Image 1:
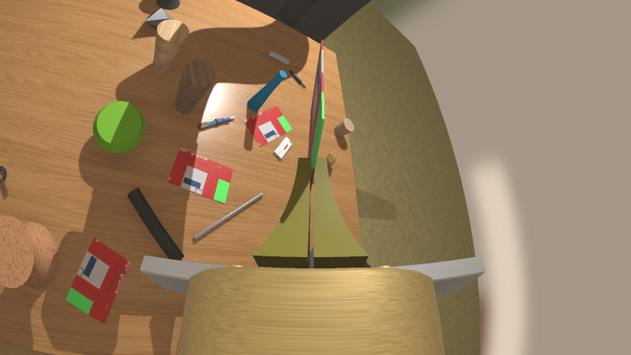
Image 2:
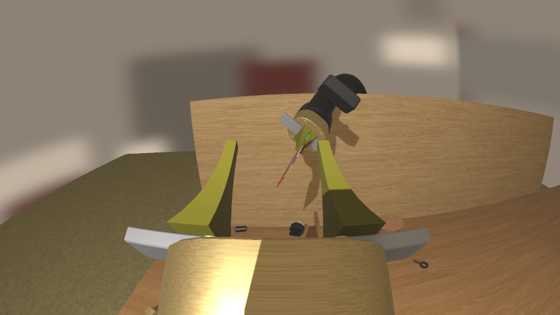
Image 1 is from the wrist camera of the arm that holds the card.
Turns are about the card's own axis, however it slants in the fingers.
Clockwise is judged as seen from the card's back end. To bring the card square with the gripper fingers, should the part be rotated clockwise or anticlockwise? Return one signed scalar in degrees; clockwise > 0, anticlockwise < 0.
-7.5
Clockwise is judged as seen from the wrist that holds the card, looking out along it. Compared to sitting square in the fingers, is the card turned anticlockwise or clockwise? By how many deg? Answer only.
7.5° clockwise
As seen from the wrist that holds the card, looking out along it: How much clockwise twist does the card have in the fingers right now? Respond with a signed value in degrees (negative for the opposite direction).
7.5
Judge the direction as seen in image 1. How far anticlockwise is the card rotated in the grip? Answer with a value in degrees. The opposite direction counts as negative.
-7.5
